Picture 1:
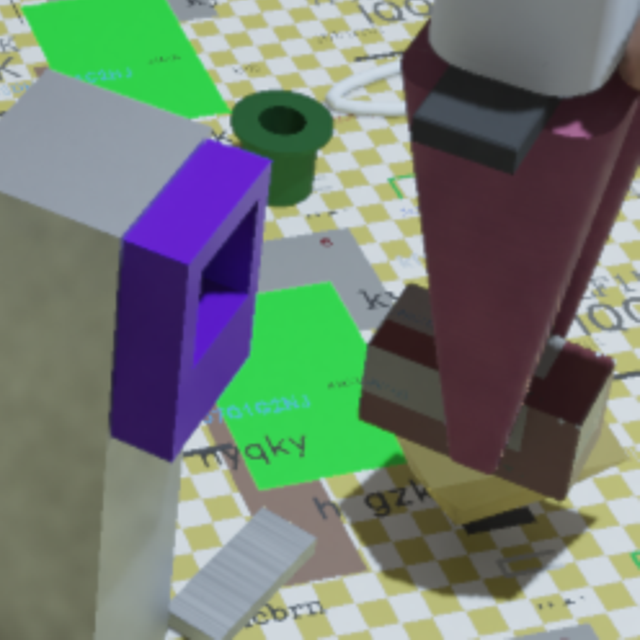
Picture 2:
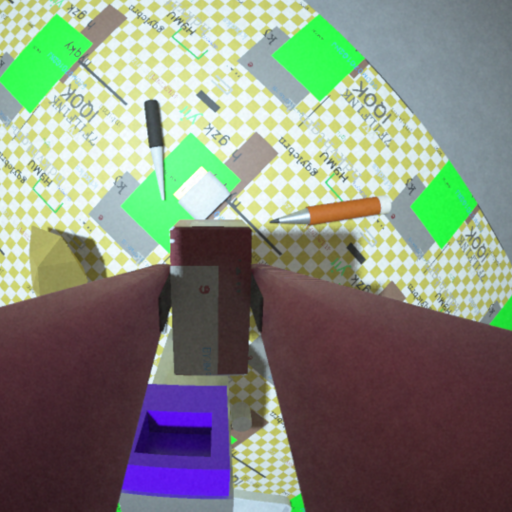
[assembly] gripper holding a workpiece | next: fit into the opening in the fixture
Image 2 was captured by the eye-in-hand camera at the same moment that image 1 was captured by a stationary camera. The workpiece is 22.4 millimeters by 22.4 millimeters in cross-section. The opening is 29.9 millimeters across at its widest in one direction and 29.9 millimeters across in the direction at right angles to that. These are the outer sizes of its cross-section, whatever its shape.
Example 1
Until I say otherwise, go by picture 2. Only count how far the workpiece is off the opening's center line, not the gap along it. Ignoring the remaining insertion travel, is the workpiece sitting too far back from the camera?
No.

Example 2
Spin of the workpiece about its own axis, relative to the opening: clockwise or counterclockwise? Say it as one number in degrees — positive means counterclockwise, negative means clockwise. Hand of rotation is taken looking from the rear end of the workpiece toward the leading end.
1

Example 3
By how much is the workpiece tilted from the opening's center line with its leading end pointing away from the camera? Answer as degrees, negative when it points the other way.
0

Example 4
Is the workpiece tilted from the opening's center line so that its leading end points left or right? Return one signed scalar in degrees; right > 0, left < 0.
0

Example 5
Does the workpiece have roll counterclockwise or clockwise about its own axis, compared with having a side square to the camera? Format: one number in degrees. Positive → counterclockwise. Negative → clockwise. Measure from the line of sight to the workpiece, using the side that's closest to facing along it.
0
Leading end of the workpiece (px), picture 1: (381,349)
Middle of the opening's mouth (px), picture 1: (225,283)
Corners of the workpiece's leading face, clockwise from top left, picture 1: (405,285), (395,355), (356,414), (366,343)
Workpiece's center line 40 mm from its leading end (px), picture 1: (563,420)
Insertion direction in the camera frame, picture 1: [-0.83, -0.30, 0.46]
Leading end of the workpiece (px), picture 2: (210,360)
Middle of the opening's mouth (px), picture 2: (175,432)
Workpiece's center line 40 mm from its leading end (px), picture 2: (210,241)
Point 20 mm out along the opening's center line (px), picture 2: (173,394)
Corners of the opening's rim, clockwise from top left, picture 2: (147,410), (212,412), (210,456), (133,452)
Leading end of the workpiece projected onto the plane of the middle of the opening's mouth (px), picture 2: (210,452)
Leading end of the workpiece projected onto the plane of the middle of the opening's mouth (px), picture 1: (200,279)
